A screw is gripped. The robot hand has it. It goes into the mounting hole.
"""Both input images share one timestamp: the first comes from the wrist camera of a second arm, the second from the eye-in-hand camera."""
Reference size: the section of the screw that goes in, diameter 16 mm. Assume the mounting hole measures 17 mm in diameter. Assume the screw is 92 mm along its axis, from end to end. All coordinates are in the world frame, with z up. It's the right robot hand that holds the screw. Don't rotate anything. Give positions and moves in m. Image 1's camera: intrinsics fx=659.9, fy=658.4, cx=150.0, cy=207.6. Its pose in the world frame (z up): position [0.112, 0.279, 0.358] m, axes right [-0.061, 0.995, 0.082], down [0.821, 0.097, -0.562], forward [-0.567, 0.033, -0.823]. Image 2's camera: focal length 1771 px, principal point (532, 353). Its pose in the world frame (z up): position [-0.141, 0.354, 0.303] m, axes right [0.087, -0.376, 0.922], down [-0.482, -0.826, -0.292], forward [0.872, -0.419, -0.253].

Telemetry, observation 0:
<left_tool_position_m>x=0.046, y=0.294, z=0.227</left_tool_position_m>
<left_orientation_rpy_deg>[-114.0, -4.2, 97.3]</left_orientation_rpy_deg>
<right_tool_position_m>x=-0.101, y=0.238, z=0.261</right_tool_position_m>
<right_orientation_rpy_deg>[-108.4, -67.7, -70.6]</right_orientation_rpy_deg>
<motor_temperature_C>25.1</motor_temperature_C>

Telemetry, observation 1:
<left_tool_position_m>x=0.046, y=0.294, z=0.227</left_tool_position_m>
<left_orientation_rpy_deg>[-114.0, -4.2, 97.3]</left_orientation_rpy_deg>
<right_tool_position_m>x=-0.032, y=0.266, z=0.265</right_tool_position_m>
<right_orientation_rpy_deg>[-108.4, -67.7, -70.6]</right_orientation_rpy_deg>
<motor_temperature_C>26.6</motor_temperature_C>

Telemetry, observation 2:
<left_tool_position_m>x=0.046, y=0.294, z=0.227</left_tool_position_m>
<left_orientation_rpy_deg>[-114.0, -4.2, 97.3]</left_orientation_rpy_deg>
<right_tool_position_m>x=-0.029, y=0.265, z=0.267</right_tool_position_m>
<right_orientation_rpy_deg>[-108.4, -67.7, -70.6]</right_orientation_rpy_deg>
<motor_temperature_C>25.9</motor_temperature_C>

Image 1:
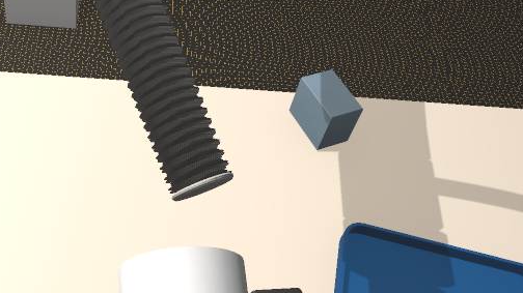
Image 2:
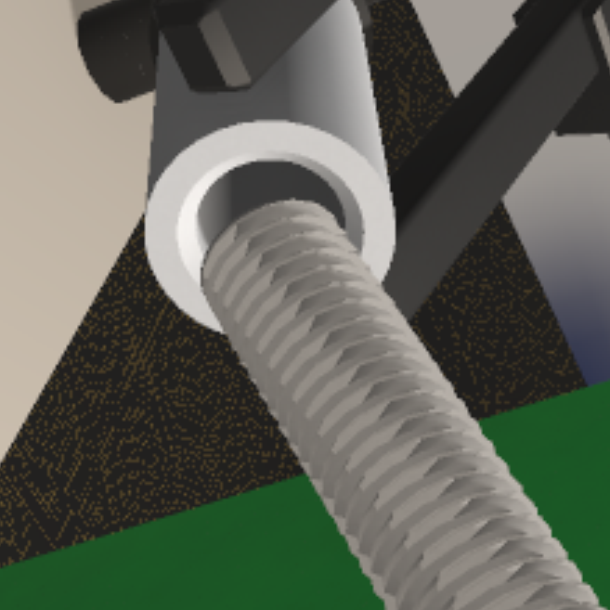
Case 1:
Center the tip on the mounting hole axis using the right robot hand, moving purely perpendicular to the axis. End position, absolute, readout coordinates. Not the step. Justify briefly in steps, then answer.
Now at x=-0.029, y=0.265, z=0.267
Move by x=0.000, y=-0.006, z=-0.003
x: -0.029 + 0.000 = -0.029
y: 0.265 - 0.006 = 0.259
z: 0.267 - 0.003 = 0.264
Answer: x=-0.029, y=0.259, z=0.264
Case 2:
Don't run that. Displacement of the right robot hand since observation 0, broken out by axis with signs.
x=0.072, y=0.027, z=0.006
